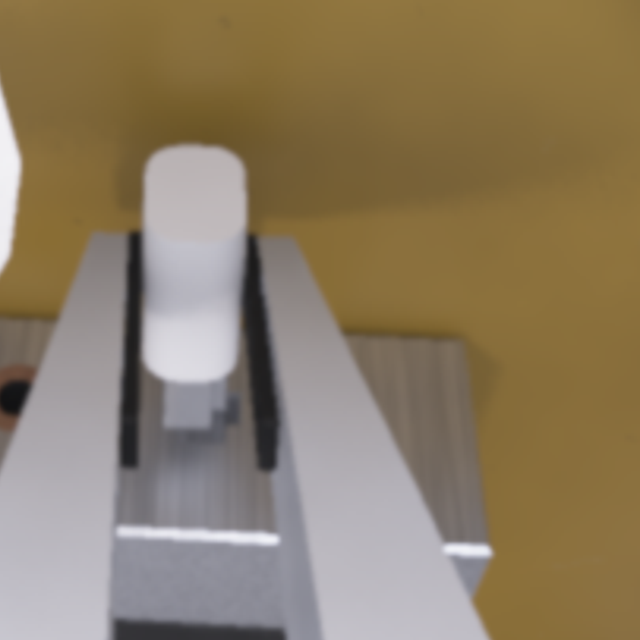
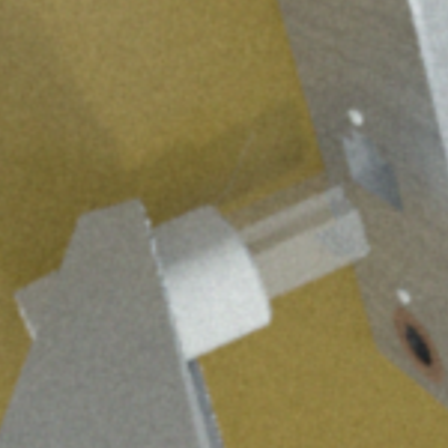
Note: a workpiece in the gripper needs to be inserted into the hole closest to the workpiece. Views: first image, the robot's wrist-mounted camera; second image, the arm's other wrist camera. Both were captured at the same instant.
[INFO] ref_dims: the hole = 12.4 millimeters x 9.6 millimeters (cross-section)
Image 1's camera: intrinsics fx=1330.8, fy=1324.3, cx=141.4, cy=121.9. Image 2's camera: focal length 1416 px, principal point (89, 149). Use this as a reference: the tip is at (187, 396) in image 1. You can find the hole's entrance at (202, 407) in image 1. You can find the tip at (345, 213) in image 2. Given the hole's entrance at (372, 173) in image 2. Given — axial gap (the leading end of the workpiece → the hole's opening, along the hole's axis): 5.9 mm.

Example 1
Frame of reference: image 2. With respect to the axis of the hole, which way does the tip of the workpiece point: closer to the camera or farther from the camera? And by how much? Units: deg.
closer, 5°

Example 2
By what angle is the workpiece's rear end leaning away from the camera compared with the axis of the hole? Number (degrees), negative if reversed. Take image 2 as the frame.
5

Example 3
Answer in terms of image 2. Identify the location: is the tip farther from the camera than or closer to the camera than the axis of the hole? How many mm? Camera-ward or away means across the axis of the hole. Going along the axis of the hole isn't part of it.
closer, 0.2 mm

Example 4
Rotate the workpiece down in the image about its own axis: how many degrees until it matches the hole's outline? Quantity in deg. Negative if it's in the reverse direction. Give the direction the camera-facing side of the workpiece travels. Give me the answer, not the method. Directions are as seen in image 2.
2
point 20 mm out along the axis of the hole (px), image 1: (206, 334)
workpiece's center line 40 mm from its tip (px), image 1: (194, 208)
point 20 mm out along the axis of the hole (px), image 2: (239, 241)
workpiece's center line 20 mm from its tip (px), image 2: (204, 277)
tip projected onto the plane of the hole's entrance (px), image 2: (383, 193)
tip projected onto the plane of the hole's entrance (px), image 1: (186, 416)
